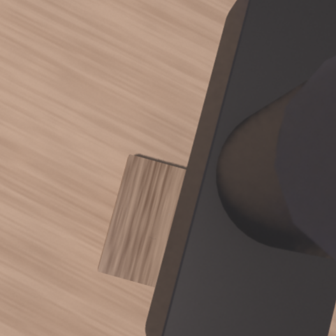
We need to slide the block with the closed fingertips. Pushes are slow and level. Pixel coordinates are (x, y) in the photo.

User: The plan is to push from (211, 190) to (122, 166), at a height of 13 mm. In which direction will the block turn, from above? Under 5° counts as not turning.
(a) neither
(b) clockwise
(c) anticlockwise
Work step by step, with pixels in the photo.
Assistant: In the photo, it goes mostly left.
The center of mass is at (141, 220).
The push's line passes above the center of mass.
Pushing left, above the center of mass, turns it counterclockwise.
Answer: c
